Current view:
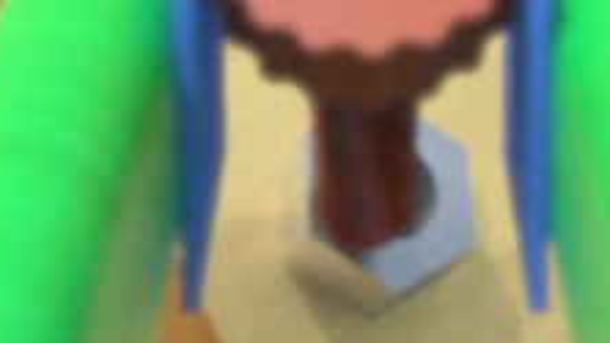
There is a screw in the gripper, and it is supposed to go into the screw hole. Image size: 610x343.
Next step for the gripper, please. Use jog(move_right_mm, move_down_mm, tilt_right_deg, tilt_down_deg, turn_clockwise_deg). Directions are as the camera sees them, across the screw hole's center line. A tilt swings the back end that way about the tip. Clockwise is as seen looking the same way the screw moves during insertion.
jog(3.3, -2.7, 20, -2, 0)
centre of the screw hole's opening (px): (390, 189)
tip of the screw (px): (364, 202)
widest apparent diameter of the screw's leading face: 97 px
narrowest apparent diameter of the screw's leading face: 96 px
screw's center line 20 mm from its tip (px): (364, 97)
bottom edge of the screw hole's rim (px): (391, 240)
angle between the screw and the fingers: 48.8°
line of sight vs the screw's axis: 20.4°
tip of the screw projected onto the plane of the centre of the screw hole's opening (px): (352, 216)
